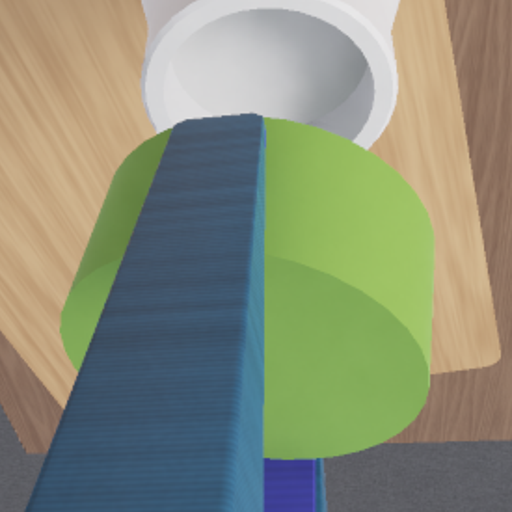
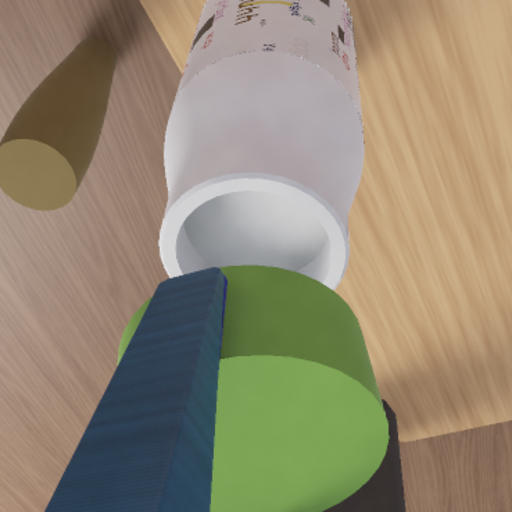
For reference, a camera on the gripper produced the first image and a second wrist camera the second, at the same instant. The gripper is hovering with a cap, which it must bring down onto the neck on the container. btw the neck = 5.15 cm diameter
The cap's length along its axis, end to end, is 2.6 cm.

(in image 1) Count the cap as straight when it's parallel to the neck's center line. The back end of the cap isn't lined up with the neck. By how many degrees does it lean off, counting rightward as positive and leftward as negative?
-9°
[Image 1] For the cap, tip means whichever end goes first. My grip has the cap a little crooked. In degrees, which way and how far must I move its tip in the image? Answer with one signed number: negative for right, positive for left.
9°
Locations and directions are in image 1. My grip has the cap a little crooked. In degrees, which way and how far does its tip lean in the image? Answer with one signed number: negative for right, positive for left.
-9°
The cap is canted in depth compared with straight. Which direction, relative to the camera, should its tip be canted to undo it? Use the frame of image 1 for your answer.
Away from the camera
